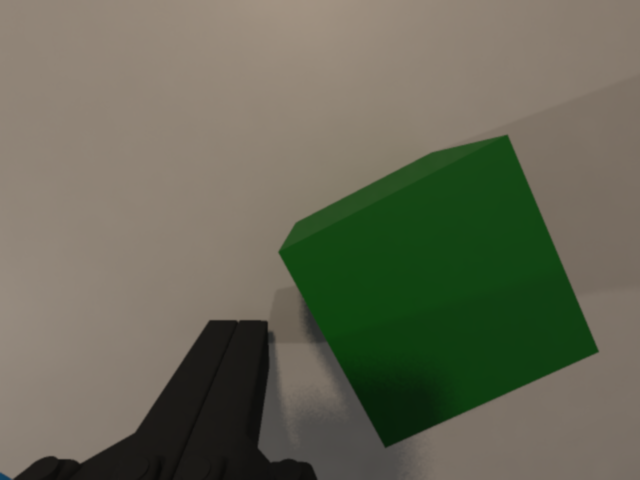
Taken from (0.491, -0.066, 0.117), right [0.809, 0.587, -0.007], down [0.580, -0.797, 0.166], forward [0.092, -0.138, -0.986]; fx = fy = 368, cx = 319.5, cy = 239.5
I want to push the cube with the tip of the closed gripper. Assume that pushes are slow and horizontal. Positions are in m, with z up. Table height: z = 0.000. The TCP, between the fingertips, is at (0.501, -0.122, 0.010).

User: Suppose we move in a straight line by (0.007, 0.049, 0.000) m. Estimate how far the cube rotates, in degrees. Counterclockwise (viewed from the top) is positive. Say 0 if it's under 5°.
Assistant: -23

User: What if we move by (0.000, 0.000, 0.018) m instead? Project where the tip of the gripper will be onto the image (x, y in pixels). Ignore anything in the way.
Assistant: (224, 374)
